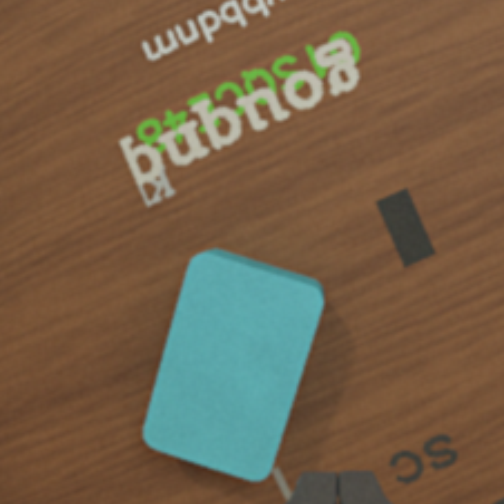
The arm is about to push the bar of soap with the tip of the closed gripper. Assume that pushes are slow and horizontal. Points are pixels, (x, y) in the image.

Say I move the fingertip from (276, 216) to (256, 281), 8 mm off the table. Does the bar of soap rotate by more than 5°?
No
